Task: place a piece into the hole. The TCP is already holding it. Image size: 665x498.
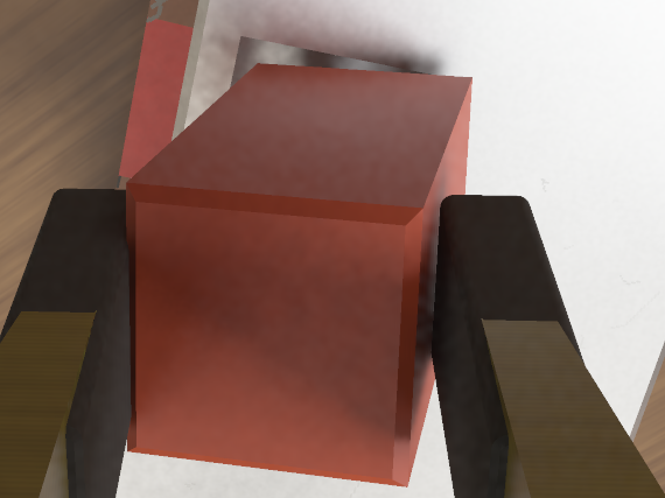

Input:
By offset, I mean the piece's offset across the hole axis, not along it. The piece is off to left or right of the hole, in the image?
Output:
Right

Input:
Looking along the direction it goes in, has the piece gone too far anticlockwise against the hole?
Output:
Yes

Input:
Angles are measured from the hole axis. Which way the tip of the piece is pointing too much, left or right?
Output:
It points too much to the right.

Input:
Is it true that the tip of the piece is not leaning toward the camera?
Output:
Yes
